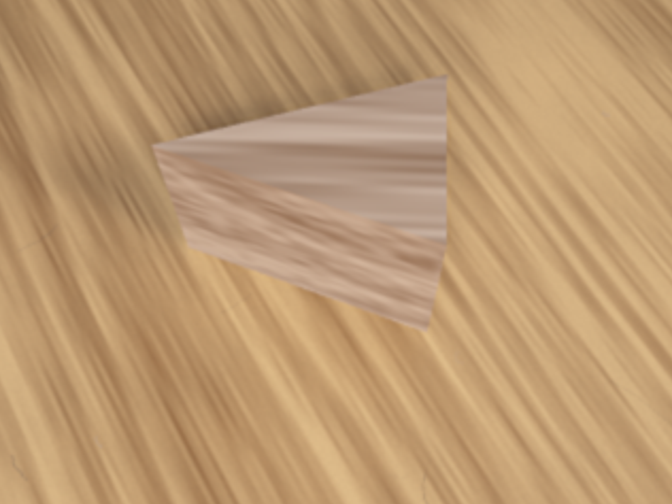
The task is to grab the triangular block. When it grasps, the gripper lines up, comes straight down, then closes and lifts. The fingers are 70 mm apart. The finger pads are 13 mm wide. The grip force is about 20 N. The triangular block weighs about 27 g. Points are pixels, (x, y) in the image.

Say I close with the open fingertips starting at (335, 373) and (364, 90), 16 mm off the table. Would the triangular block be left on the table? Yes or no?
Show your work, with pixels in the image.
Way in: clear.
The fingers overlap it by 27 mm from their tips.
Width at the pads: 28 mm
Once gripped, the pads press on it about 20° from head-on.
Weight: about 27 g
Center of mass: (347, 208), 1 mm horizontally from the middle of where it's gripped
The pads can hold that.
Answer: No
